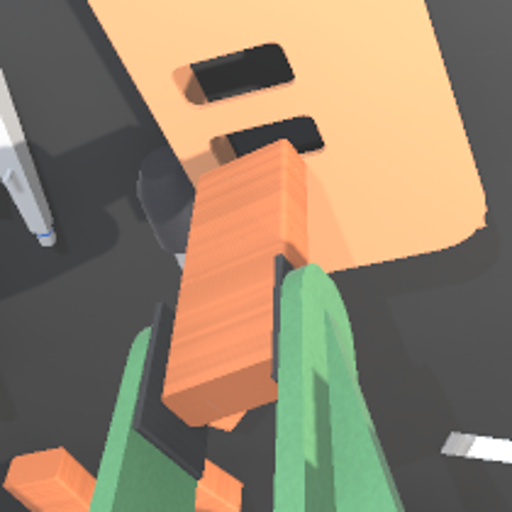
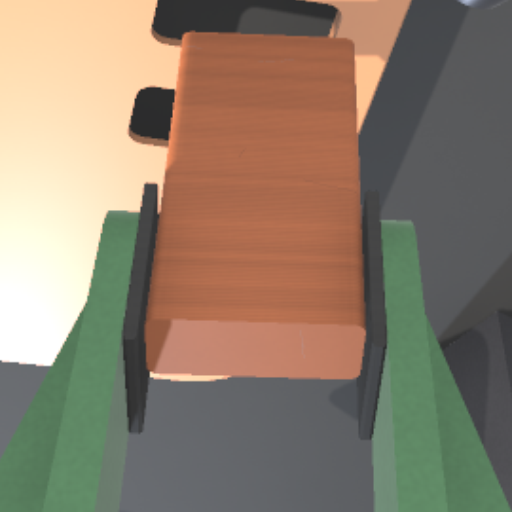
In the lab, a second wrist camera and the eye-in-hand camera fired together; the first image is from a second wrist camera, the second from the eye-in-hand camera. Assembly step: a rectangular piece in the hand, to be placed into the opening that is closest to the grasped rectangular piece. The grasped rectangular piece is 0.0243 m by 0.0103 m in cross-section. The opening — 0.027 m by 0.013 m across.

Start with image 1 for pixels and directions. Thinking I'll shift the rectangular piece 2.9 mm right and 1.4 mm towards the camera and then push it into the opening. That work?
Not yet. Roll the rectangular piece 11.0 degrees clockwise, as seen from its rear end. Then make that move, and guide it straight in.
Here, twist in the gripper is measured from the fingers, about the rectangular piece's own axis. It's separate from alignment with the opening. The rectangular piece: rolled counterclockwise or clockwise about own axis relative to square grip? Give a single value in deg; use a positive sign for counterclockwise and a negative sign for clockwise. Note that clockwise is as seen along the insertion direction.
0.0
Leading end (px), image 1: (251, 172)
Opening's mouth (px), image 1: (266, 145)
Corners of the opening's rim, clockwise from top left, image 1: (205, 139), (311, 112), (328, 152), (225, 176)
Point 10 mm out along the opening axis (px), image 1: (264, 178)
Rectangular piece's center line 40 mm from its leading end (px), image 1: (239, 347)
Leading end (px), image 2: (267, 61)
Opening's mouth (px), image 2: (246, 24)
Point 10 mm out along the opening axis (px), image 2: (245, 71)
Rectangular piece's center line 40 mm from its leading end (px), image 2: (257, 294)
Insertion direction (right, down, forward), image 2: [-0.04, -0.62, 0.79]
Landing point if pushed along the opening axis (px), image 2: (267, 28)
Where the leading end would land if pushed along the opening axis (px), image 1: (254, 148)
